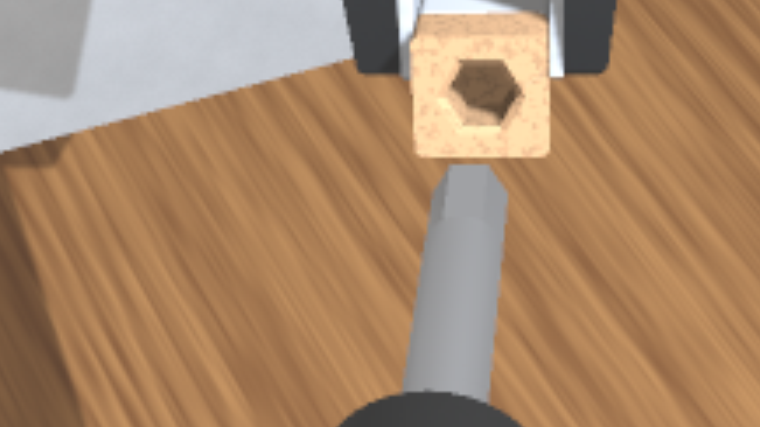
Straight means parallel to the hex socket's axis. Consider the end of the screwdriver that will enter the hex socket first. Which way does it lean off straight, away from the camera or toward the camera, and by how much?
Toward the camera, 12.6°

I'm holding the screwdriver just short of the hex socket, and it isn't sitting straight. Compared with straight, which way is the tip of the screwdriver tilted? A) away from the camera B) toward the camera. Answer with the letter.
B
